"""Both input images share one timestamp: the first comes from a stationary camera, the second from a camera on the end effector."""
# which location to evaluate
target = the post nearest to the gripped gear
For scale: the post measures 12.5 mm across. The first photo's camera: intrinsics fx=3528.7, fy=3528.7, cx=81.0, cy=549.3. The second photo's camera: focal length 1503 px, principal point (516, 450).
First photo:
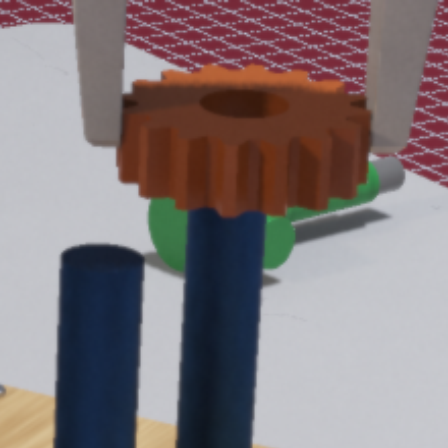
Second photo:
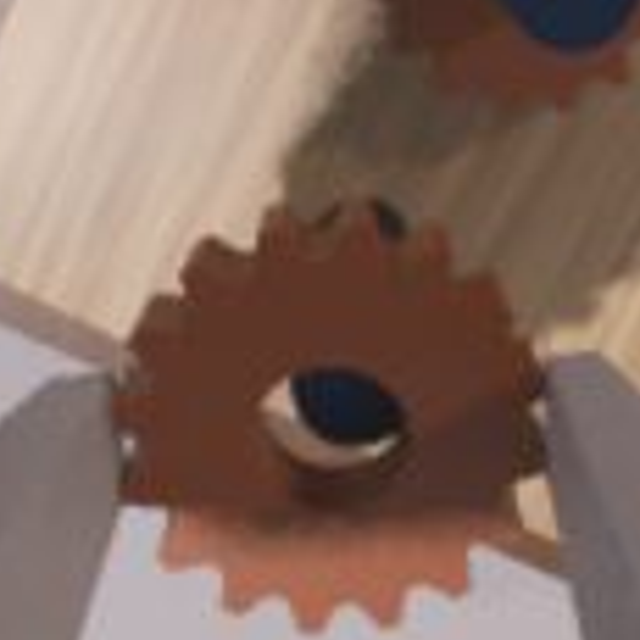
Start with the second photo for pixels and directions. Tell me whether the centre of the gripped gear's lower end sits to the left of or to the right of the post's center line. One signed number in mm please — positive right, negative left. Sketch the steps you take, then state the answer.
Leading end at (335, 398), post at (355, 389)
Gap along the axis ≈ 0.6 mm
Pushed straight on, it lands at (335, 396)
Its miss has a component of 19.1 px left
Scale that way ≈ 10.38 px/mm
Offset = 19.1 / 10.38 = 1.8 mm
Final answer: -1.8
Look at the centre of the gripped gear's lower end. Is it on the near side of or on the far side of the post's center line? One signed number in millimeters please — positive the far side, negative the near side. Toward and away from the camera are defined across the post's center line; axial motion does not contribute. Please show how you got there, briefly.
The second photo: leading end at (335, 398), post at (355, 389)
The first photo: leading end at (241, 173), post at (229, 177)
Let g be the gap along the axis, d the offset away from the second photo's camera, and s the offset to the right in the second photo
s ≈ -1.8 mm
In the second photo it looks 1.0 mm out along the axis: 0.34 g + 0.94 d + 0.02 s = 1.0
In the first photo it looks 0.8 mm out along the axis: 0.95 g + 0.32 d + 0.01 s = 0.8
Solving: g = 0.6 mm, d = 0.9 mm
Final answer: 0.9
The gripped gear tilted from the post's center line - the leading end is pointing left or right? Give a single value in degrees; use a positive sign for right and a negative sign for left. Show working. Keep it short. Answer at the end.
Leading end at (335, 398)
10 mm back along its center line: (333, 435)
If it were straight, that would be at (331, 436)
The difference has a component of 1.3 px right
At about 11.13 px/mm, that's 1.3 / 11.13 = 0.1 mm
Its back end leans asin(0.1 / 10) = 1° that way, so its leading end points left
Final answer: -1
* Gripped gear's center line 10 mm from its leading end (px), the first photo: (244, 112)
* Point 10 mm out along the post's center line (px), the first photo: (232, 116)
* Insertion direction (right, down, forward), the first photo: [-0.04, 0.91, 0.42]
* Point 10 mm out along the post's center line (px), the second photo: (352, 427)
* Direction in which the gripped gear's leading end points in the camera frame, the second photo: [-0.09, -0.37, 0.93]
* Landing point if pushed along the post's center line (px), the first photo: (241, 176)
